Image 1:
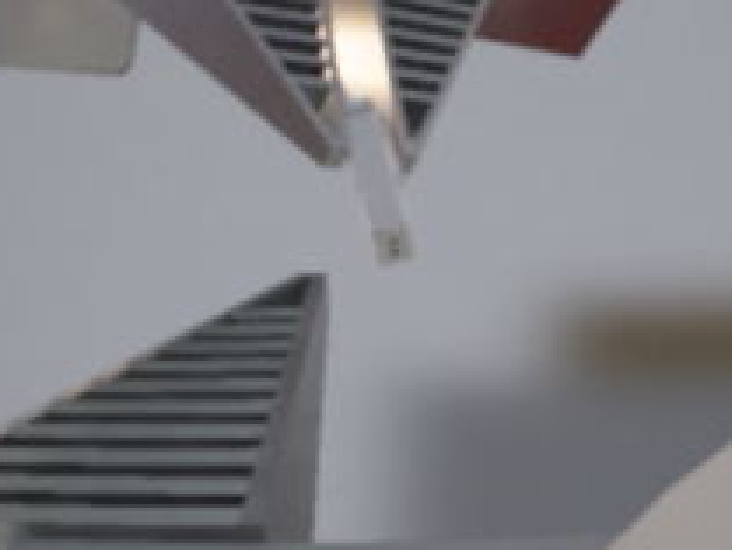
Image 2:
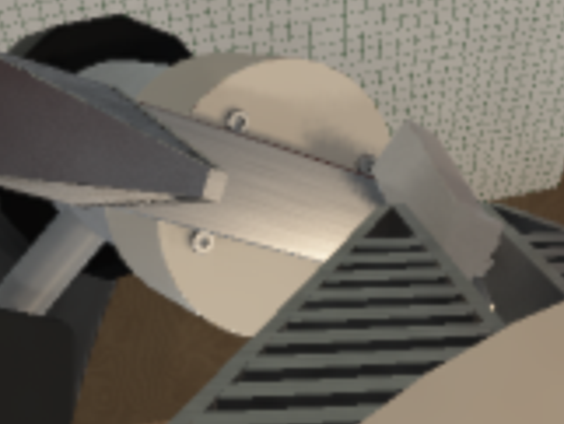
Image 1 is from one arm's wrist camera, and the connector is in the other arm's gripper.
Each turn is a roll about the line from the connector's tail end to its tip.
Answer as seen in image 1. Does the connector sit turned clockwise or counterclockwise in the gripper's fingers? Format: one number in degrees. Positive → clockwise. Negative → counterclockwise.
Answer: -29
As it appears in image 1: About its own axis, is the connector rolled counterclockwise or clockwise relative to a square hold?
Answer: counterclockwise
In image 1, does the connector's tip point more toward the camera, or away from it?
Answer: toward
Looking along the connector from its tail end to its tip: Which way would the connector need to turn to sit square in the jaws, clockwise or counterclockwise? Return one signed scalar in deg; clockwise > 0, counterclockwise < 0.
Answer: -29
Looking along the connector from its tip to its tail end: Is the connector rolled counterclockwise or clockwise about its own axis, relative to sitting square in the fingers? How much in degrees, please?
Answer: 29° counterclockwise
